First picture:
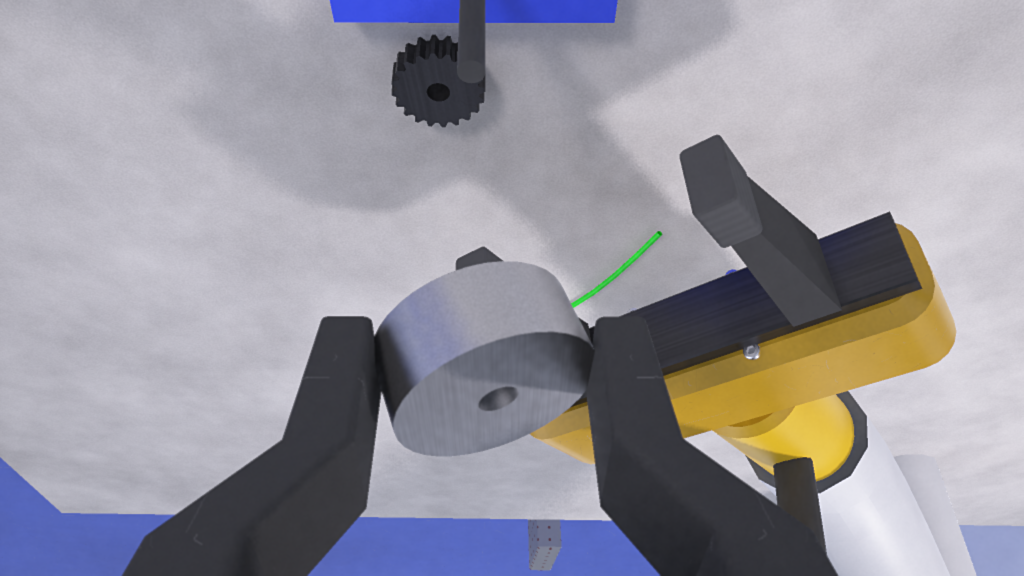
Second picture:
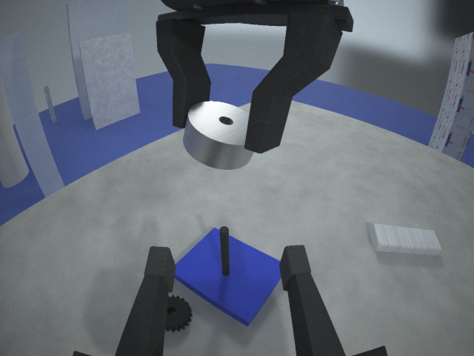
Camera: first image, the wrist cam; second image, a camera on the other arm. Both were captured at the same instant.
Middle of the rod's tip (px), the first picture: (471, 72)
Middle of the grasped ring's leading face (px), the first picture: (470, 329)
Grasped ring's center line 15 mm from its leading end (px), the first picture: (497, 397)
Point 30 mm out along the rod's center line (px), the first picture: (469, 167)
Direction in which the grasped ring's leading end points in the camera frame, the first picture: [-0.34, -0.75, 0.56]
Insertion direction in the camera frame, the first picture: [-0.02, -0.82, 0.58]
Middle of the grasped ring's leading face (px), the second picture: (218, 144)
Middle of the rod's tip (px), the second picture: (224, 229)
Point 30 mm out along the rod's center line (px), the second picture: (222, 196)
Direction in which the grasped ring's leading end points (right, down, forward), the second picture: [-0.30, 0.68, 0.67]
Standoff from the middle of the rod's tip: 67.4 mm
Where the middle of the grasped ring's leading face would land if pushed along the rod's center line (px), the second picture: (221, 233)
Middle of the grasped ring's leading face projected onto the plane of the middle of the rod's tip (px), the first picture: (474, 84)

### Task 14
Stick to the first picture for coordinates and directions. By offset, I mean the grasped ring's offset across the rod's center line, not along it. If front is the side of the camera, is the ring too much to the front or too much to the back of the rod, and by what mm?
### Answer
Too much to the back, 3.5 mm.

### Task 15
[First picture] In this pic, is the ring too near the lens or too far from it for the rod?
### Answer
Too far

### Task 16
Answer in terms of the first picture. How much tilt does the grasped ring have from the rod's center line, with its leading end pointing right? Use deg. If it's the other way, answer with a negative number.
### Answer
-19

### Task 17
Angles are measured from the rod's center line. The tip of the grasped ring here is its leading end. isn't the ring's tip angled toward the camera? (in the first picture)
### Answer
no

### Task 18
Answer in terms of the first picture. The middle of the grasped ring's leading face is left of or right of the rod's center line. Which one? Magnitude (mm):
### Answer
Right, 0.7 mm

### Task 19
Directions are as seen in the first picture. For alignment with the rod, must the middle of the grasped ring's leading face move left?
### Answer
Yes

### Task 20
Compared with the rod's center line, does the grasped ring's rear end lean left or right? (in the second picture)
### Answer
Right

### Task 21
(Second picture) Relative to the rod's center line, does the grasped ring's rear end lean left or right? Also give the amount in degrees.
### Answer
Right, 16°
